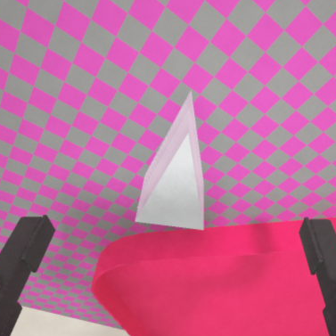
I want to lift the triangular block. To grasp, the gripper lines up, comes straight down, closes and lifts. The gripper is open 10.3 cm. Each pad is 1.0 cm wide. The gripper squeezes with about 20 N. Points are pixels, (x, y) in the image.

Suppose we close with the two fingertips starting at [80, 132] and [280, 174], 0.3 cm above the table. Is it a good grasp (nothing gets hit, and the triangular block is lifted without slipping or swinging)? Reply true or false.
true
